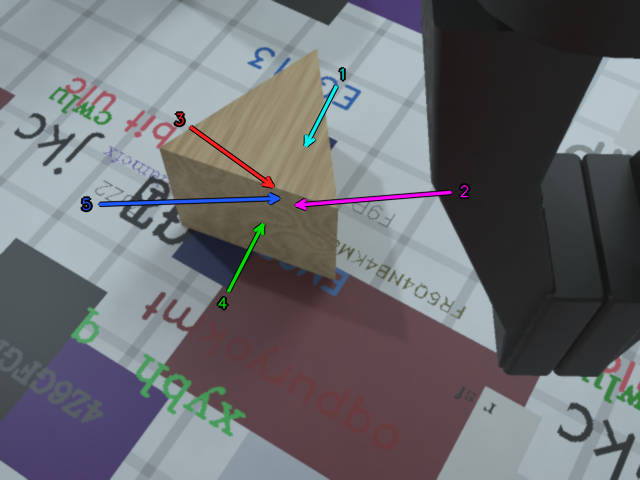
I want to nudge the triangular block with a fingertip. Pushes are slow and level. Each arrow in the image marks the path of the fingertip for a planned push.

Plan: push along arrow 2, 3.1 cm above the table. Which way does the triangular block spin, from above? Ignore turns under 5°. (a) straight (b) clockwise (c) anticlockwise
b
